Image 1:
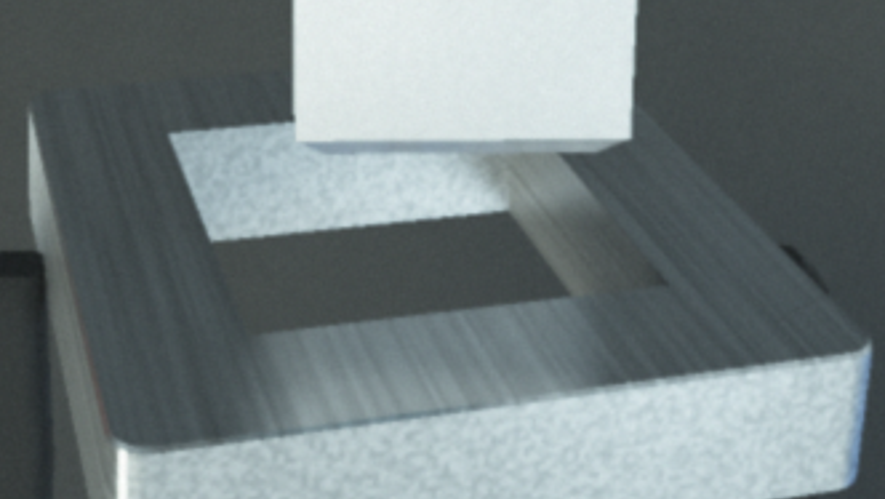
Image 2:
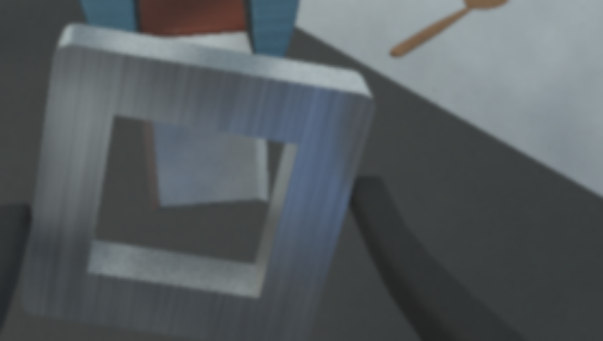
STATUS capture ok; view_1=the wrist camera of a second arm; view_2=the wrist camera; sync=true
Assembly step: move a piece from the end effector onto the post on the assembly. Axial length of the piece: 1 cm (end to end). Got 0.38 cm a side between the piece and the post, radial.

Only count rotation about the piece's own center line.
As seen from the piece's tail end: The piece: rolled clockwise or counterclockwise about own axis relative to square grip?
Clockwise
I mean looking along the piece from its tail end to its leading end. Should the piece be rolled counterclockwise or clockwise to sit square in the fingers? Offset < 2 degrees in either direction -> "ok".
Counterclockwise
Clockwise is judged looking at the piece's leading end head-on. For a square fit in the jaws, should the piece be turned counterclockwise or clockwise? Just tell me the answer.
Clockwise
